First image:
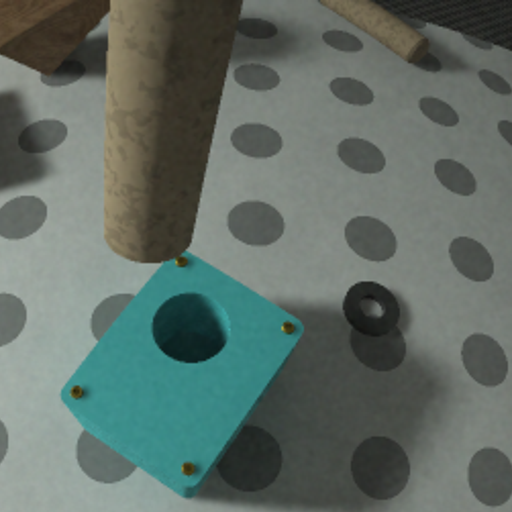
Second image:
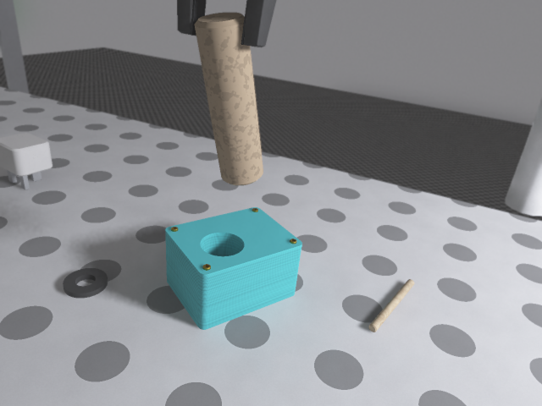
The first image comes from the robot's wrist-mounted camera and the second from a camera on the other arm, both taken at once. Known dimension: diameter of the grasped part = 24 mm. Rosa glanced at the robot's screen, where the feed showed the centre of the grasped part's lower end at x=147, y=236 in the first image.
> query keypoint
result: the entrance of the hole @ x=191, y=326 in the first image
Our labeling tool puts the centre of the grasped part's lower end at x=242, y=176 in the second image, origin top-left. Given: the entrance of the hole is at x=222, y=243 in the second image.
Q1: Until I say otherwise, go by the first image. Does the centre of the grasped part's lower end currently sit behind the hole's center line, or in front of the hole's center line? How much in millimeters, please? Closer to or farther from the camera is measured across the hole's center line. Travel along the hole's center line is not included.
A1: Behind, 4.9 mm
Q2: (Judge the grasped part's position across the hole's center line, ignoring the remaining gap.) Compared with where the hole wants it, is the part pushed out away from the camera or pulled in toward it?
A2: Pushed out
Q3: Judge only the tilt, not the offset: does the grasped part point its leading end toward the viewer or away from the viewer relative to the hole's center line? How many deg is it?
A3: Toward, 11°
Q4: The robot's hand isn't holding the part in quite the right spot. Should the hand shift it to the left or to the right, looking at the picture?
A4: It should shift it to the right.
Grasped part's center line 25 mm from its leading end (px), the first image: x=155, y=165
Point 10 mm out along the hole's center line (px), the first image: x=191, y=315
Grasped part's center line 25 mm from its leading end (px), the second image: x=236, y=136
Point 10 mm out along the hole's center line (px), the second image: x=223, y=230
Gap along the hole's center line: 52.2 mm
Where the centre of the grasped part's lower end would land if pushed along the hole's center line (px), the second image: x=237, y=252
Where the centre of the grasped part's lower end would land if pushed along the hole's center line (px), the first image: x=156, y=316
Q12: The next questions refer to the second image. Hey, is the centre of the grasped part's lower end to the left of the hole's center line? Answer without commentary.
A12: No
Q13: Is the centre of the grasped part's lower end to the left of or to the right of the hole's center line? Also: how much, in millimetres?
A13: Right, 9.7 mm
